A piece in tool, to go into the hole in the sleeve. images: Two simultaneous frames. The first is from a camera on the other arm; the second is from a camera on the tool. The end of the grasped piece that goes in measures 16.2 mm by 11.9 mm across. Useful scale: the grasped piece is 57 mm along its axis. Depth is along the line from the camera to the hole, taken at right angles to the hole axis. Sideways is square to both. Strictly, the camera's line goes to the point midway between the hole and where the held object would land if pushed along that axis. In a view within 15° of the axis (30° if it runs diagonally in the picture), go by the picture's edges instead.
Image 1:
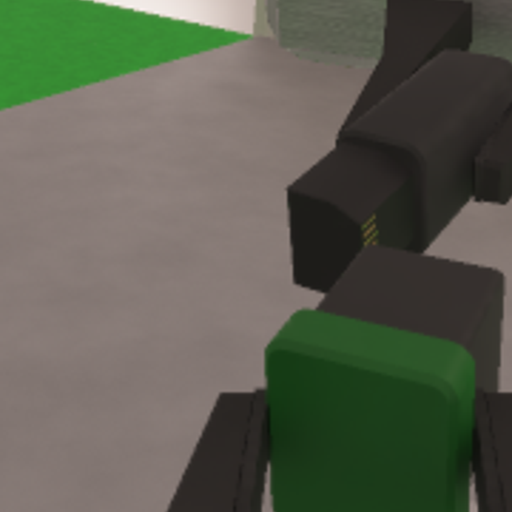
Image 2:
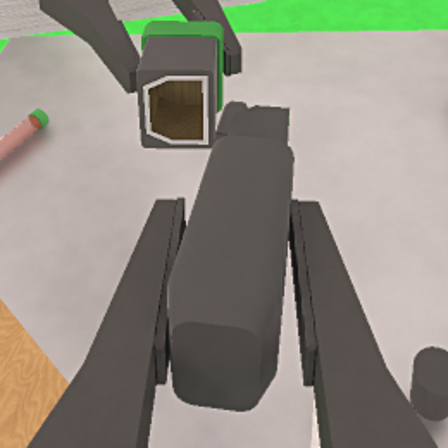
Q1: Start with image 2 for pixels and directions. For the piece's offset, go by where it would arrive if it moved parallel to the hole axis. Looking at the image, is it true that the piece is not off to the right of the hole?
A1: No

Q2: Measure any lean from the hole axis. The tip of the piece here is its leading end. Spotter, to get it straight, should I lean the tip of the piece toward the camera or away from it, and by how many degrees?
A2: Toward the camera, 4°

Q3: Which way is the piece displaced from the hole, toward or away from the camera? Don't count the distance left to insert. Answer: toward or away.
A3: toward

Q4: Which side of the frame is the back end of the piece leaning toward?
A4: Left

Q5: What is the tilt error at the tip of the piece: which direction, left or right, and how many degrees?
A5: Right, 8°

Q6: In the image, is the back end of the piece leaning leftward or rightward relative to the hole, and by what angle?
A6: Leftward, 8°
